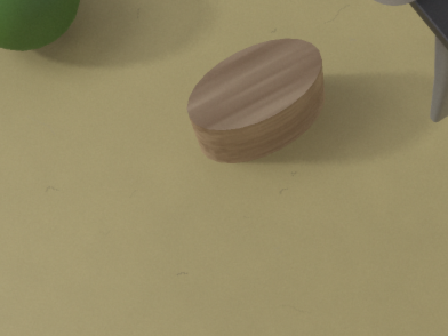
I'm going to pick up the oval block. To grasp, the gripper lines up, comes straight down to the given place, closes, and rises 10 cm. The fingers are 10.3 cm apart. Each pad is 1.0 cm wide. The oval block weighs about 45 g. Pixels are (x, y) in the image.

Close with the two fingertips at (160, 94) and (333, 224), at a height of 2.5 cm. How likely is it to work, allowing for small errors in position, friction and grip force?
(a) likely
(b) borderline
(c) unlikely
b
